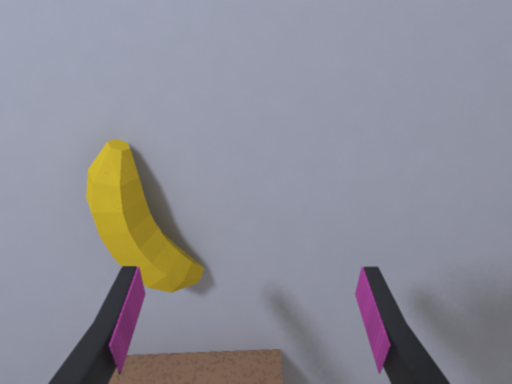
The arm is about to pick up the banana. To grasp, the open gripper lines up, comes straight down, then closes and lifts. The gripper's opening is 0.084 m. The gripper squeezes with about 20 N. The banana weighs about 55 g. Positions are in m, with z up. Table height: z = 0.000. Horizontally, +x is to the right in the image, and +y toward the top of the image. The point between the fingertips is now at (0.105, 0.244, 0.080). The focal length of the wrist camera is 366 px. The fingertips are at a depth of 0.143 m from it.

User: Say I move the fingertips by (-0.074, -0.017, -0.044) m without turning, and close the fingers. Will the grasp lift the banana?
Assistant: No.

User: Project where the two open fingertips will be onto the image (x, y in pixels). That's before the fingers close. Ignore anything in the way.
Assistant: (26, 240) and (189, 240)

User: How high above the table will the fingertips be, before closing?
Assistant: 0.036 m

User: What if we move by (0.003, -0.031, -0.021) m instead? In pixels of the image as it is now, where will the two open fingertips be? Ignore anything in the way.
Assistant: (170, 292) and (344, 292)
